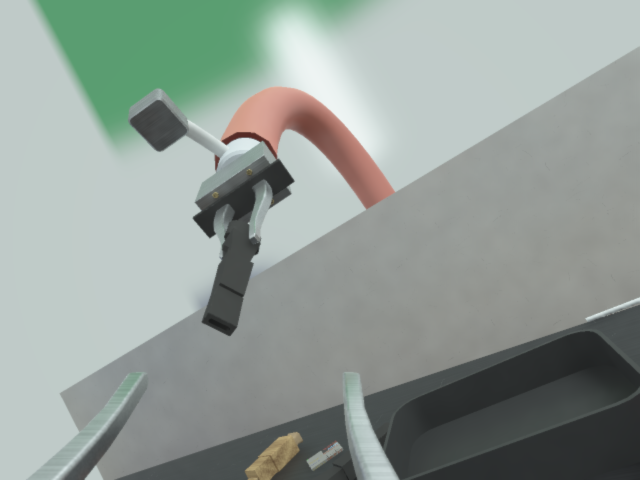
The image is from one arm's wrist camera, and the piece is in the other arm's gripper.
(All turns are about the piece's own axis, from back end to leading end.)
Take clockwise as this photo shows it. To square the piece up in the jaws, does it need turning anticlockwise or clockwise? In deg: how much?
clockwise, 23 degrees
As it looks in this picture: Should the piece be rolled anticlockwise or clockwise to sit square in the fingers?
clockwise
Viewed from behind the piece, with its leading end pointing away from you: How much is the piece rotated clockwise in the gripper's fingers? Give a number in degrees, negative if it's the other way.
23
